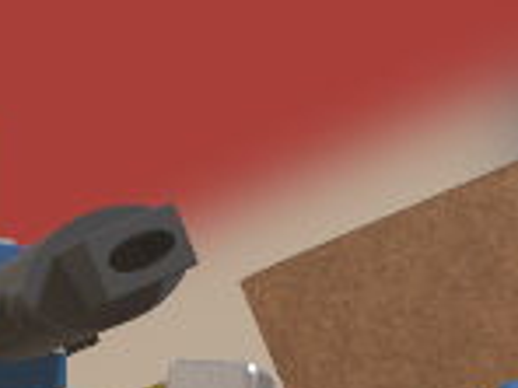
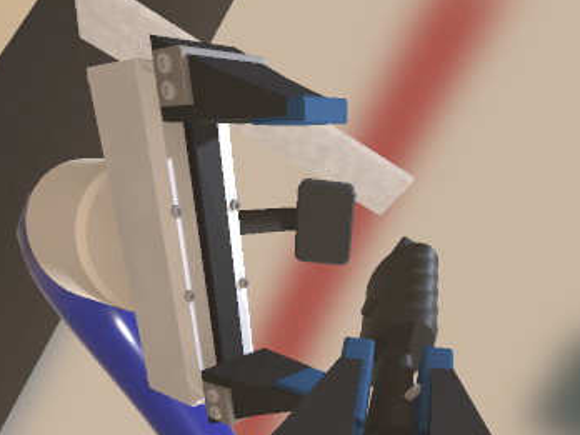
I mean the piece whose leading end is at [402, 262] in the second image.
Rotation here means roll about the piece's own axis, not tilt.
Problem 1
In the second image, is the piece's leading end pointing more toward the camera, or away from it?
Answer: away

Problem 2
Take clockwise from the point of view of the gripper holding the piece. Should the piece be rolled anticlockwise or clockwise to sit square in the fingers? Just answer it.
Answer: anticlockwise

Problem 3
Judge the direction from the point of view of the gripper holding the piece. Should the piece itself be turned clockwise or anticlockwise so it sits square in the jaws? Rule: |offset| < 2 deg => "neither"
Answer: anticlockwise

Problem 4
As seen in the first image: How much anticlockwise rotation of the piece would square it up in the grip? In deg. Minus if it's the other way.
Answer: -27
